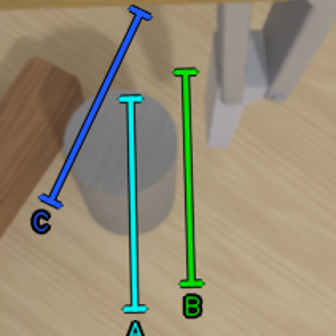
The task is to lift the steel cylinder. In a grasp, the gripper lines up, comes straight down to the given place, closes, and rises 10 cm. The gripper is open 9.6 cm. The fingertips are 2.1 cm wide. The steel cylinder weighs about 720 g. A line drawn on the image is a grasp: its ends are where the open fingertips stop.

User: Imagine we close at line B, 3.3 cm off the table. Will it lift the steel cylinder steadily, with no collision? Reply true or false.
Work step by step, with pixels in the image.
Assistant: Open fingertips: (185, 72) and (191, 283)
Way in: clear.
The fingers overlap it by 2.9 cm from their tips.
They meet a corner or a slope.
That's too steep for friction to hold.
Answer: false
